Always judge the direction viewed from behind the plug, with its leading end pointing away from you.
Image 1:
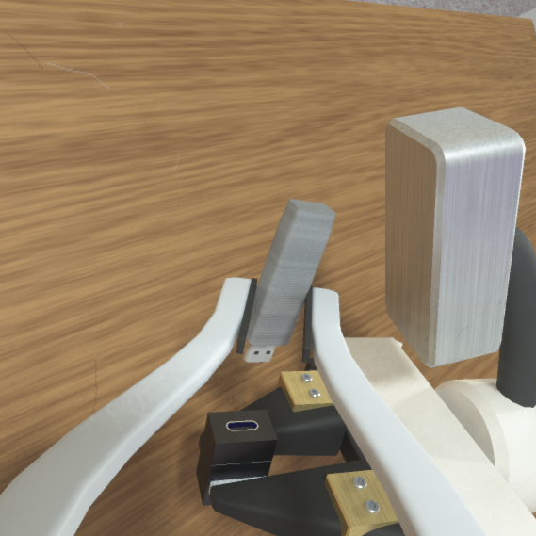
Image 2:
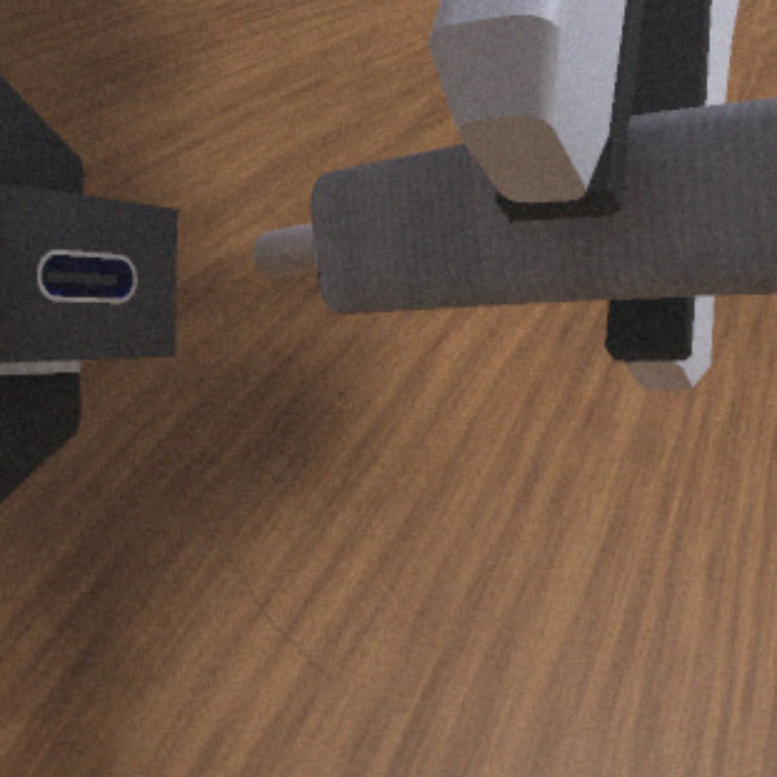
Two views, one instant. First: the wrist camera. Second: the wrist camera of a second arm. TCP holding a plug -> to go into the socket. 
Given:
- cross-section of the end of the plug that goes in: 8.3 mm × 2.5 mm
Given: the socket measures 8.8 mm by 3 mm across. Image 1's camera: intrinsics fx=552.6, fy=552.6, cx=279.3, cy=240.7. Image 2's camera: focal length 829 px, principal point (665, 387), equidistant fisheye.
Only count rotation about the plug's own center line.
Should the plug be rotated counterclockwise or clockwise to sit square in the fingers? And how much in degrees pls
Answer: clockwise, 31°
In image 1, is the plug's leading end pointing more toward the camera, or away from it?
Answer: away
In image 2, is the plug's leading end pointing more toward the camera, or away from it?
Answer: away
